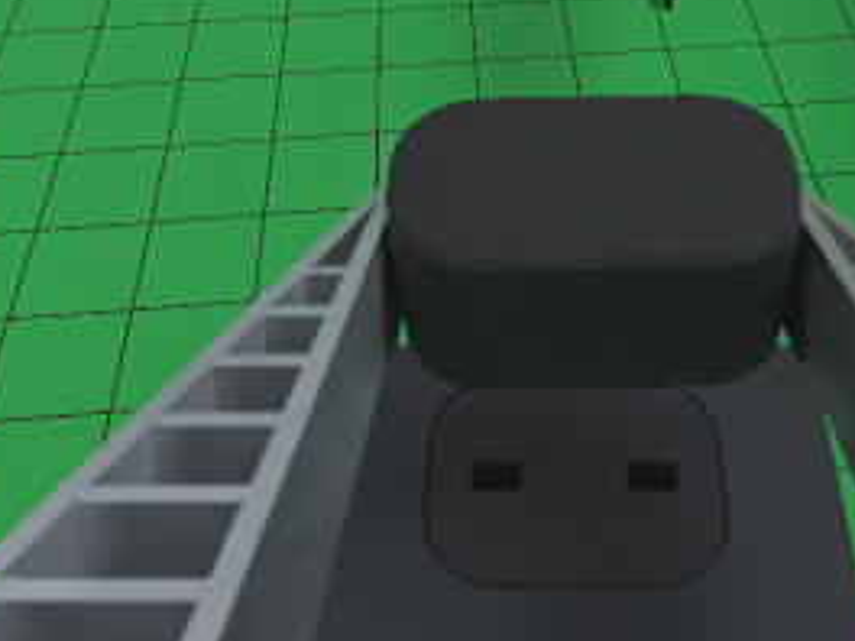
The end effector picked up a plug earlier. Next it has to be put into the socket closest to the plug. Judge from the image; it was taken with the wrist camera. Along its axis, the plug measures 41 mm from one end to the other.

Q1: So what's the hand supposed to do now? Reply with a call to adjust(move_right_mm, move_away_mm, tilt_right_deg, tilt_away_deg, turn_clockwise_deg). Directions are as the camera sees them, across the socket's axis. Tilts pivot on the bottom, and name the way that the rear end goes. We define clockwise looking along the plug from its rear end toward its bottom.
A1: adjust(-2.0, 0.2, 1, 5, 0)
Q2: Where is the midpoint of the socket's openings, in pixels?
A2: (574, 474)
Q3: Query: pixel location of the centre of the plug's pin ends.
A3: (591, 379)
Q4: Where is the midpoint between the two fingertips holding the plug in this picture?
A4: (589, 246)
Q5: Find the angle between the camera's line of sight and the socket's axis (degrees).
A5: 33°
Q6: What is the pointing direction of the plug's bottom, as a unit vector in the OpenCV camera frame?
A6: [0.03, 0.75, 0.67]
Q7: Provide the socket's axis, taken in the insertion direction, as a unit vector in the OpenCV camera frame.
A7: [0.02, 0.80, 0.60]
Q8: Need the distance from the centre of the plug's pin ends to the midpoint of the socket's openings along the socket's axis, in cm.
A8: 2.2 cm
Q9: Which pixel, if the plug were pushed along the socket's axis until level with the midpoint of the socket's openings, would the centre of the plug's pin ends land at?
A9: (588, 475)
